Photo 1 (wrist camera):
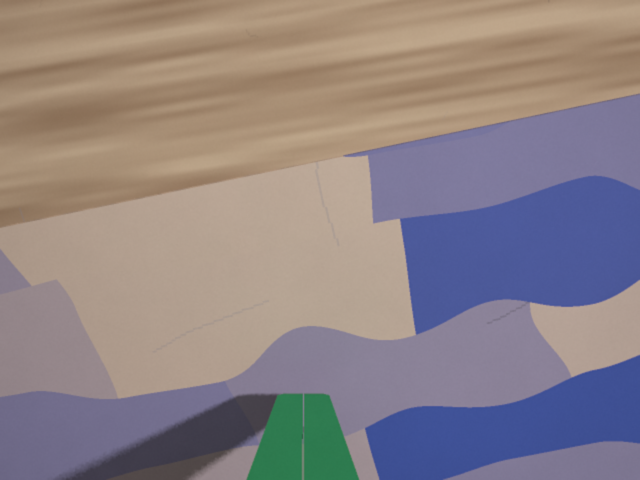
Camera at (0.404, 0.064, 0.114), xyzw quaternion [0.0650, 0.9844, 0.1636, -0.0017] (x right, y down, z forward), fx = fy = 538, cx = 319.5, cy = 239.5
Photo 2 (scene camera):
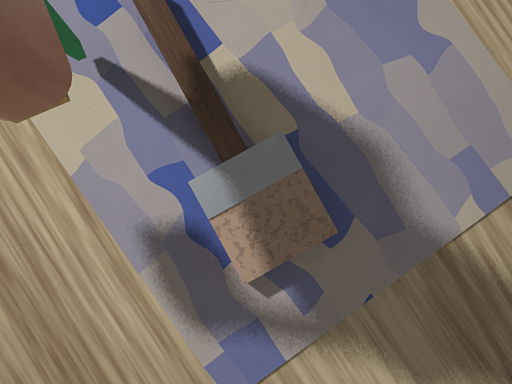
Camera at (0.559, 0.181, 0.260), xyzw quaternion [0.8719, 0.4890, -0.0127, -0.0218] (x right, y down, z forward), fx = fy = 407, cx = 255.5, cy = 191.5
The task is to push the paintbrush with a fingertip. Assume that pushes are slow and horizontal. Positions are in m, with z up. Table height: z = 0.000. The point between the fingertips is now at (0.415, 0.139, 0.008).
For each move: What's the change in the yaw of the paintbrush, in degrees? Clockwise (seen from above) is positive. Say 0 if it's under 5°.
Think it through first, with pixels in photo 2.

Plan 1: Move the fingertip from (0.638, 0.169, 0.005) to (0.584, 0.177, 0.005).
Center of mass: (236, 158)
Path: (306, 330) to (272, 249)
Looking along the push, its line passes 0.001 m left of the center of mass.
That leaves almost no lever to turn it.
Answer: 0
